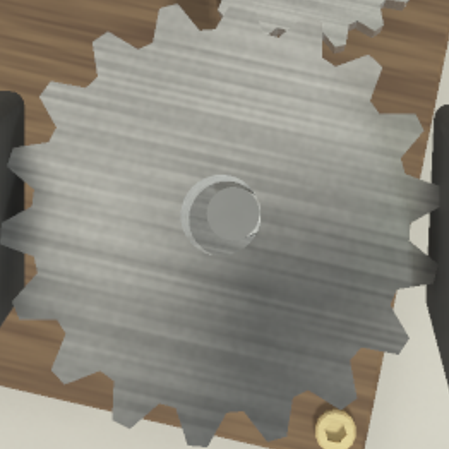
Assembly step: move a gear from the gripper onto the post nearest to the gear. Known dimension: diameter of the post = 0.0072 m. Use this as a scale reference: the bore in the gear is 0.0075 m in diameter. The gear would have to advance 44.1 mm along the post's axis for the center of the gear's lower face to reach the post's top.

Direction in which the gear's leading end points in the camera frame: [0.00, 0.20, 0.98]
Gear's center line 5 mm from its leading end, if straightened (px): [223, 218]
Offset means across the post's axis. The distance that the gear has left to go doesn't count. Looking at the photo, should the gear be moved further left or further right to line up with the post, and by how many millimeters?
Further left, 1.6 mm
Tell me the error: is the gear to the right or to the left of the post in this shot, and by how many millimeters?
To the right, 1.6 millimeters
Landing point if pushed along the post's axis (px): [245, 217]
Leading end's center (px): [226, 218]
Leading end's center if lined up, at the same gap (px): [210, 212]
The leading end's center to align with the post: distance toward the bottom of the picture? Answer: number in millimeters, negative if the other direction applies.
-0.6
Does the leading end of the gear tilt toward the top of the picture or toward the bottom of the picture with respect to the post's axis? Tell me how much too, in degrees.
Down, 3 degrees
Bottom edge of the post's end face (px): [232, 240]
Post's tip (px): [233, 213]
